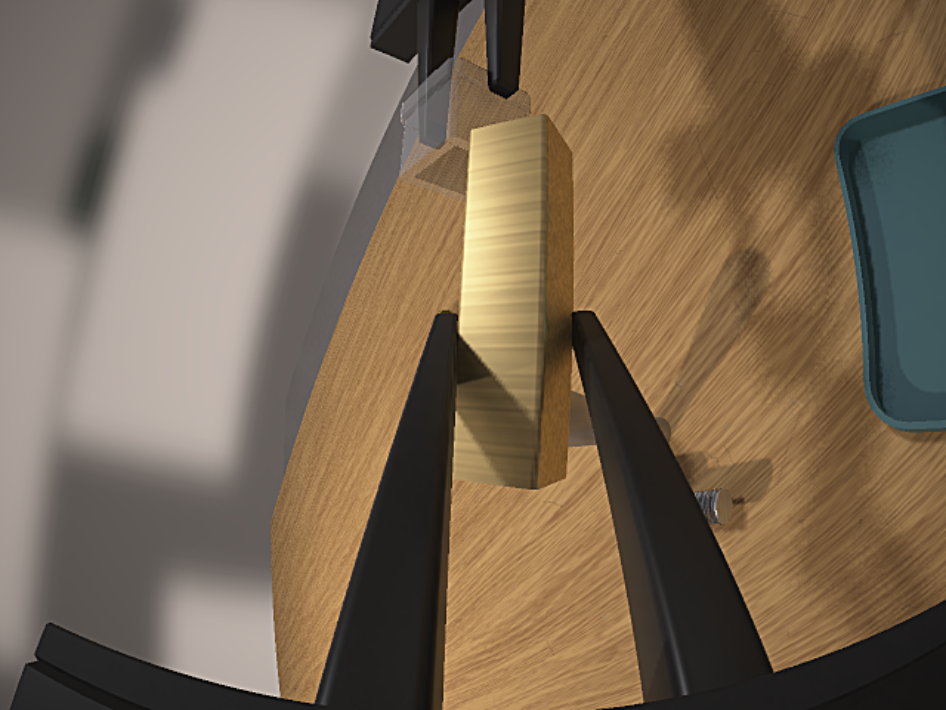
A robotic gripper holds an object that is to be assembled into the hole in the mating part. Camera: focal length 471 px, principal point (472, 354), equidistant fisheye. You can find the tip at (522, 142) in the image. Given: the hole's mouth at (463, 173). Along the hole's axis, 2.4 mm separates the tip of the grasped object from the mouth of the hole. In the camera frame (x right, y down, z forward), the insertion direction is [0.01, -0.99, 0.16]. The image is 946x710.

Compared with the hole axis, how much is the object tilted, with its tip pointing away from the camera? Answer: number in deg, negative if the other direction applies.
-3
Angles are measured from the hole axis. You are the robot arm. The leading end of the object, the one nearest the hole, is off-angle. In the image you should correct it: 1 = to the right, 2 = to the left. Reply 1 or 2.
2
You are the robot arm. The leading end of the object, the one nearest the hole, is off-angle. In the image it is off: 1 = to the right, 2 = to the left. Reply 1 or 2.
1
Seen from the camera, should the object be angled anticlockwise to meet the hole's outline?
Yes
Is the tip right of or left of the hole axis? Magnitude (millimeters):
15.8 mm right
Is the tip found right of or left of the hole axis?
right
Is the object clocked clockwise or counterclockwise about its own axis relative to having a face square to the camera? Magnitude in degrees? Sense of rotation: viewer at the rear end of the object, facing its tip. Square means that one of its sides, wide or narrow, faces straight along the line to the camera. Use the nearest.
24° counterclockwise
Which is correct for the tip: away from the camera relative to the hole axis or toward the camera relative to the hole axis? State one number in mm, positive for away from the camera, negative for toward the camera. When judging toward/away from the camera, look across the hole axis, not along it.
-19.5
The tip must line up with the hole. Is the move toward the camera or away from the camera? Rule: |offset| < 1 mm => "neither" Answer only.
away
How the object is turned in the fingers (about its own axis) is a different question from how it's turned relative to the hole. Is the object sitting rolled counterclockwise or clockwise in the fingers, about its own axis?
counterclockwise
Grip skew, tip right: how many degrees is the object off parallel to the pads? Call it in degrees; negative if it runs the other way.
4
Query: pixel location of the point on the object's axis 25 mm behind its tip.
(520, 234)
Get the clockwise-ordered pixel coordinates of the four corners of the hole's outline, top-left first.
(413, 177), (455, 145), (514, 171), (469, 197)
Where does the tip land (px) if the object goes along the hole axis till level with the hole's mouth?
(522, 134)
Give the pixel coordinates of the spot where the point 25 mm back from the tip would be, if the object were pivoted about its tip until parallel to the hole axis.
(525, 232)
